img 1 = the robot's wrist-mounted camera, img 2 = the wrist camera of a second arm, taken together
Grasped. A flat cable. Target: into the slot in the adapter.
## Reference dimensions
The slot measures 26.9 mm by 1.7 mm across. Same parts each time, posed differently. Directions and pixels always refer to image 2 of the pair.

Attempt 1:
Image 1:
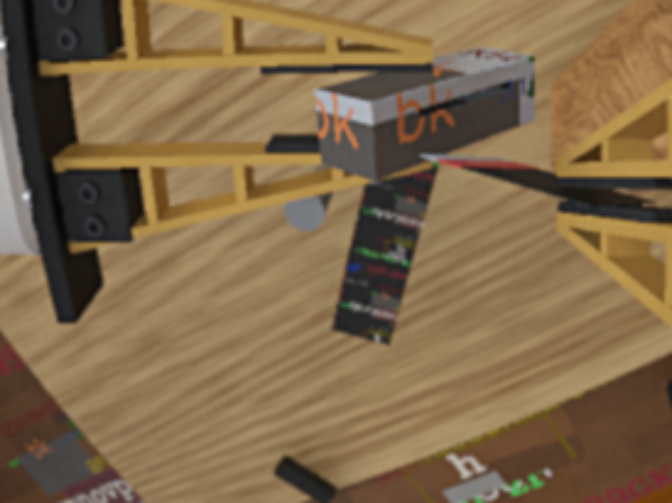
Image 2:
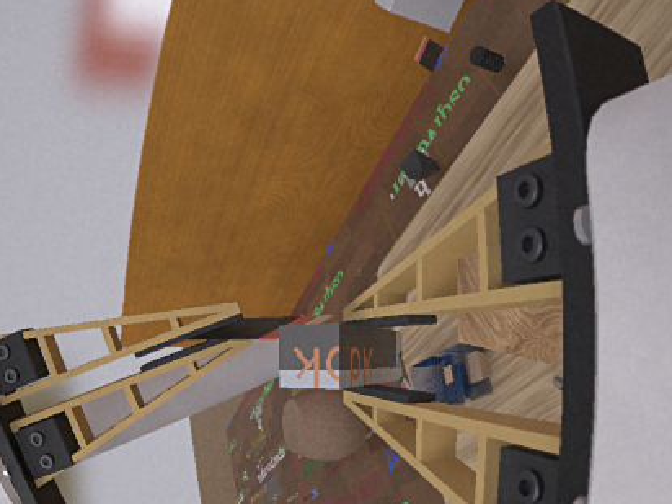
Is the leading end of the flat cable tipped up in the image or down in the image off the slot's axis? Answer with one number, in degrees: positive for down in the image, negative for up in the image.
+1
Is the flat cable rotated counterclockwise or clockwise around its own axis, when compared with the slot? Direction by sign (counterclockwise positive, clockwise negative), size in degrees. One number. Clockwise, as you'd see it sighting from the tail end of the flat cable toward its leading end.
-17
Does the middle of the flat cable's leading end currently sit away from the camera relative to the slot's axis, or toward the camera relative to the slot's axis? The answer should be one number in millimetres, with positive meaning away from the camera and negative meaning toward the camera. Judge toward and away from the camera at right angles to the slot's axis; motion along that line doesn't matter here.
-3.4
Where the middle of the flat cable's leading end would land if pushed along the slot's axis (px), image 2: (319,326)

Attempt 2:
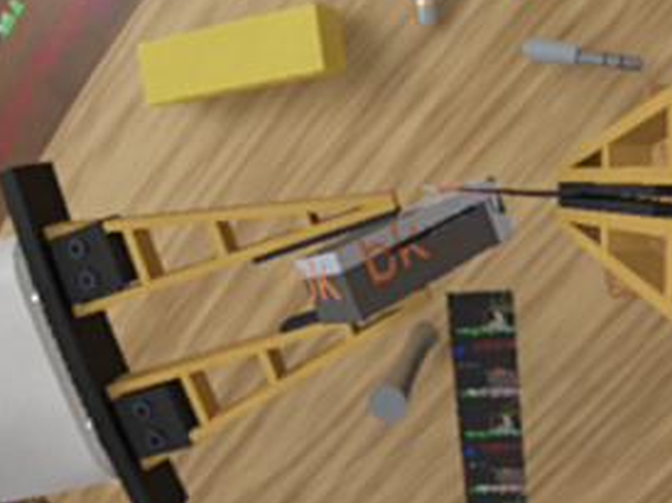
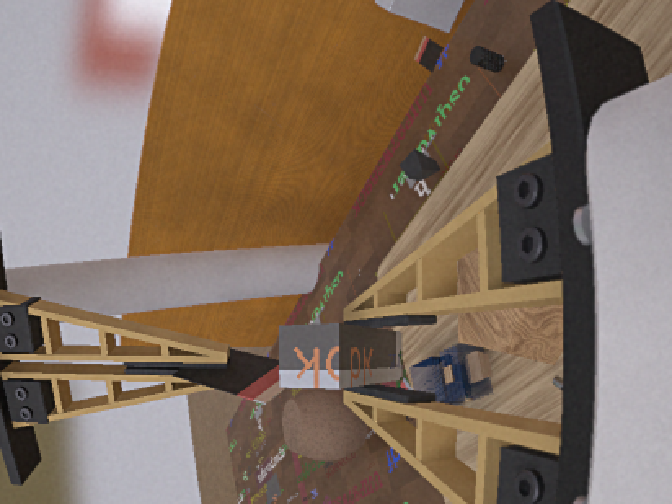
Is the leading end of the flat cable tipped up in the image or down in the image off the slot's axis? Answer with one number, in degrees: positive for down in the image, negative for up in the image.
+12
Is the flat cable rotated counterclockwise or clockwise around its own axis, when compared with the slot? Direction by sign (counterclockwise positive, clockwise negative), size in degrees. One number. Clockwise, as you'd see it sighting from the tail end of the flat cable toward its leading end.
-23
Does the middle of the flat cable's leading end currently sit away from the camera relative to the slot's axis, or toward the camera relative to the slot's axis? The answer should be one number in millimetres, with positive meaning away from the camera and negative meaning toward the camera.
+1.8
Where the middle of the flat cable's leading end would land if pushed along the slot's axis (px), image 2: (327,385)

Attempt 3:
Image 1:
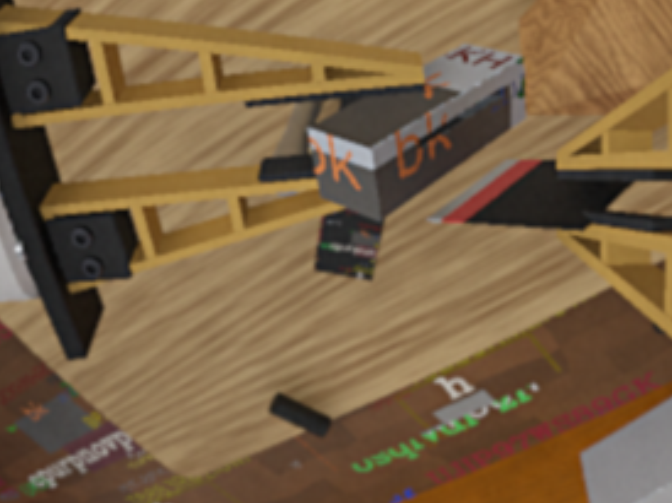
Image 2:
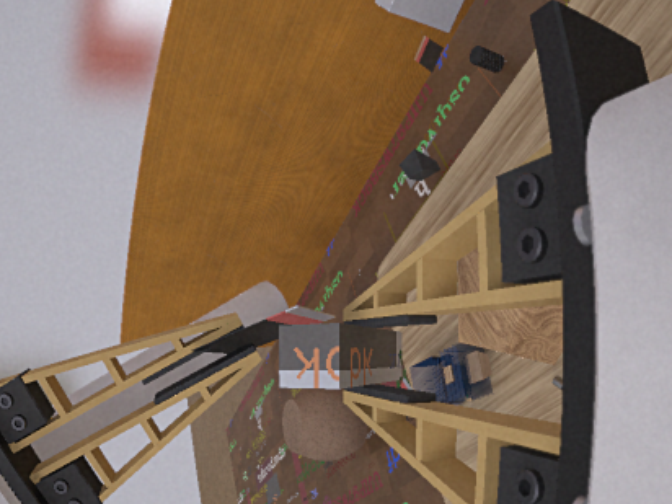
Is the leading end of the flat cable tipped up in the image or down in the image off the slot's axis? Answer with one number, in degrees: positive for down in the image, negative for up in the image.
-18
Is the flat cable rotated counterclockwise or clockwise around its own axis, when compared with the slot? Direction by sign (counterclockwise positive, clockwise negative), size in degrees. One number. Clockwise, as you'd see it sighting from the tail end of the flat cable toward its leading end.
+2
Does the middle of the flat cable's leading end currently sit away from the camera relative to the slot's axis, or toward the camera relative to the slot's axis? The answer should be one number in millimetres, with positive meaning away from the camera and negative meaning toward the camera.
-0.8
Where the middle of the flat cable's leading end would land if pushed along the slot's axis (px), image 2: (322,311)
